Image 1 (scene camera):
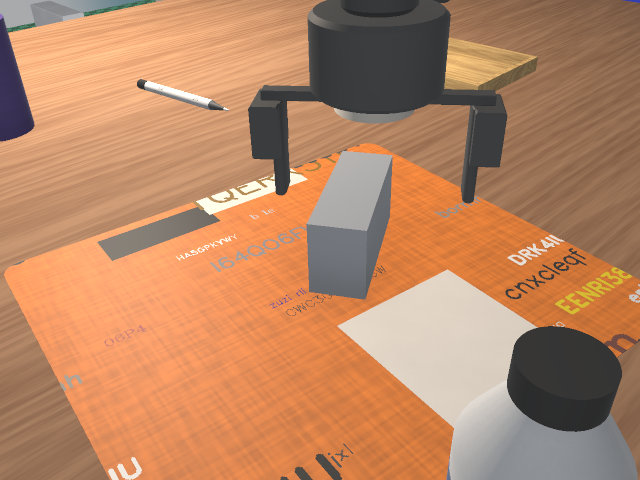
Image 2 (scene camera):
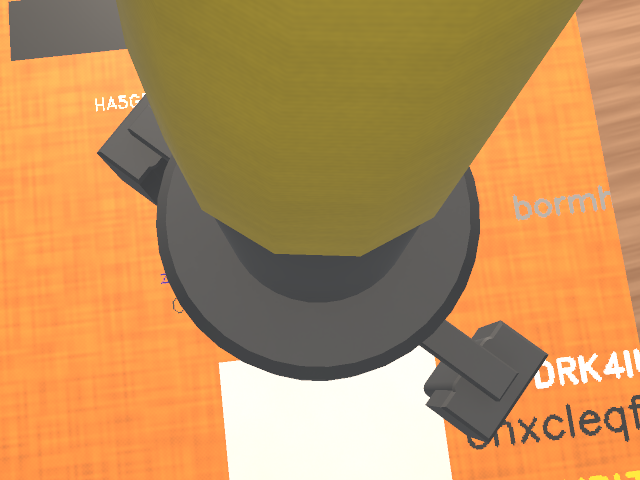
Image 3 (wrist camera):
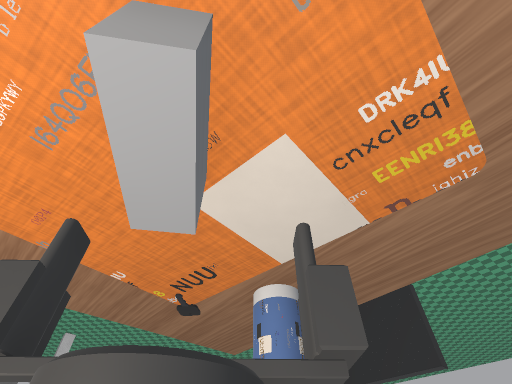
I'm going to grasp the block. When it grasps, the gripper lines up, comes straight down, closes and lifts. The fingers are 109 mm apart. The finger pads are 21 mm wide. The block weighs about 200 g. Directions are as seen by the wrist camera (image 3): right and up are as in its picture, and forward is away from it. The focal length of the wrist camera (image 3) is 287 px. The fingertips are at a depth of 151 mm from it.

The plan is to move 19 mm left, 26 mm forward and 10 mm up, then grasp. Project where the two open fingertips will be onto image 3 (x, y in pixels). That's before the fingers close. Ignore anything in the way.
[79, 209] and [257, 212]

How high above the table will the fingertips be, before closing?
45 mm

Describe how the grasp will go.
It's held firmly, and lifts cleanly.
